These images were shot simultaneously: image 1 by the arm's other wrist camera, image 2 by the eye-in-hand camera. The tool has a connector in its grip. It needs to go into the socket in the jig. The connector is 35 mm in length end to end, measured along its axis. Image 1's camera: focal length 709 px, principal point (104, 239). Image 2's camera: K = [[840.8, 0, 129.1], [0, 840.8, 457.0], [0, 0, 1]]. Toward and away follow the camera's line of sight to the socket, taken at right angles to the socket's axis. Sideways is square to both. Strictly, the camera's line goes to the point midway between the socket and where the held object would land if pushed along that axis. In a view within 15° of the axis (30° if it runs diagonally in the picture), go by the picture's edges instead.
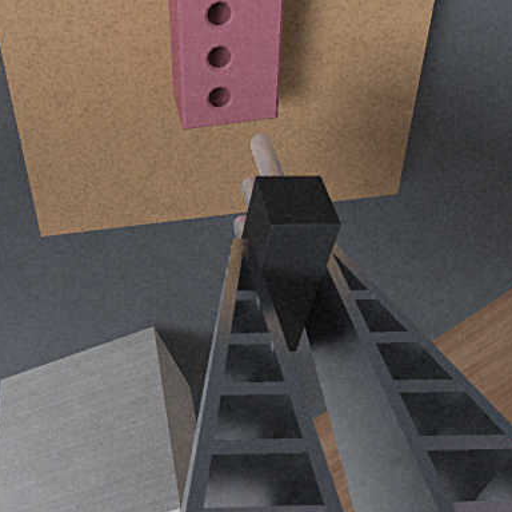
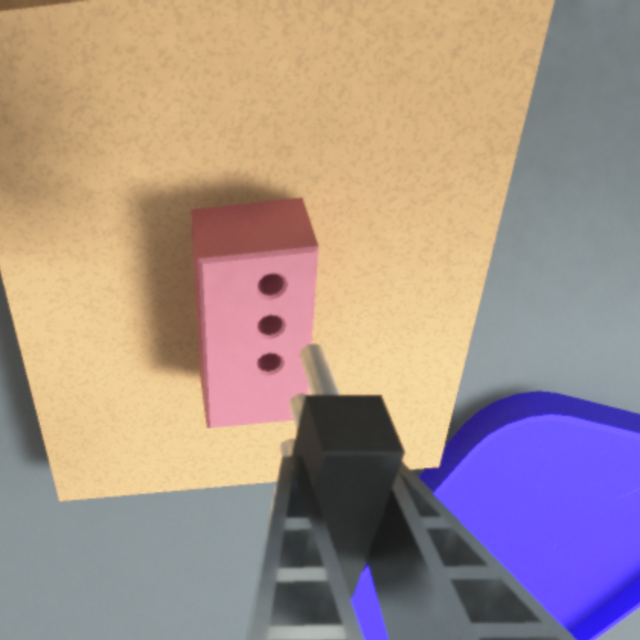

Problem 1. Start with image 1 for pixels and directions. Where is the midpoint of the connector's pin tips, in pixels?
(251, 184)
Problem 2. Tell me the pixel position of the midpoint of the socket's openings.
(219, 58)
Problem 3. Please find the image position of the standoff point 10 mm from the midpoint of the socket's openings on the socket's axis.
(226, 75)
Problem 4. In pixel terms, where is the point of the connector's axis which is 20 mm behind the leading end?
(269, 243)
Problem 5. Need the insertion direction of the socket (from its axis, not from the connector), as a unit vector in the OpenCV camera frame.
[-0.06, -0.63, 0.77]
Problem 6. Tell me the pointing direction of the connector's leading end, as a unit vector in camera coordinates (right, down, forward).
[-0.04, -0.68, 0.73]
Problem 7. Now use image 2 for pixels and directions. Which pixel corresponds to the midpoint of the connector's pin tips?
(300, 402)
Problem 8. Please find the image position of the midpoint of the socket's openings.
(270, 326)
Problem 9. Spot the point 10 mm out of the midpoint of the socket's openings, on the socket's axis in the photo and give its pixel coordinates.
(276, 353)
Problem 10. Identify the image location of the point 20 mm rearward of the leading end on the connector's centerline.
(321, 472)
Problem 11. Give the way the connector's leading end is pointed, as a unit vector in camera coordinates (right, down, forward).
[-0.04, -0.68, 0.73]
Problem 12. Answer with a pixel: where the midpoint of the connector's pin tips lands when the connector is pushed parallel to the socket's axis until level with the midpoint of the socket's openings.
(271, 283)
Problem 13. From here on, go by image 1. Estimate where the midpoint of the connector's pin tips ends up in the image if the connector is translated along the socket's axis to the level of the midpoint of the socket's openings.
(220, 100)
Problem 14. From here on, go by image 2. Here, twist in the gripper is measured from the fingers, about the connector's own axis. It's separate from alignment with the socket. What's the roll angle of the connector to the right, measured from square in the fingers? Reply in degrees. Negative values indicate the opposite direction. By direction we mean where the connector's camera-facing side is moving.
0
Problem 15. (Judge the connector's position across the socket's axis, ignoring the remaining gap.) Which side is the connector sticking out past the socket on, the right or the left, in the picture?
right
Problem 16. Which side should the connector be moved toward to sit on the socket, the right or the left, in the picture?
left
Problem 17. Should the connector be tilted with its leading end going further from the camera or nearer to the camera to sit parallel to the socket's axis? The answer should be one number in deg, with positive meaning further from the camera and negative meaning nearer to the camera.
-3
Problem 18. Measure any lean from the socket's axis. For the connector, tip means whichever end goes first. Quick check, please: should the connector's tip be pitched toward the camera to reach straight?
Yes
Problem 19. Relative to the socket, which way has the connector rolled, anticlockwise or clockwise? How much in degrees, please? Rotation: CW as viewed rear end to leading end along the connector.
Clockwise, 8°
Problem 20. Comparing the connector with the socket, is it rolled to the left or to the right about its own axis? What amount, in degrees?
Right, 8°
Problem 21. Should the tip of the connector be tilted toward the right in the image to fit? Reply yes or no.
yes
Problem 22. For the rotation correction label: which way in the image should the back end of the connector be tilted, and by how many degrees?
Left, 2°
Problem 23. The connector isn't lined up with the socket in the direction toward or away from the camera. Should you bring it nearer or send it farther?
Farther
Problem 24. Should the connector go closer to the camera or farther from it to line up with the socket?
Farther
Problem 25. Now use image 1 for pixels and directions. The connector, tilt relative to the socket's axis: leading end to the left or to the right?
Right
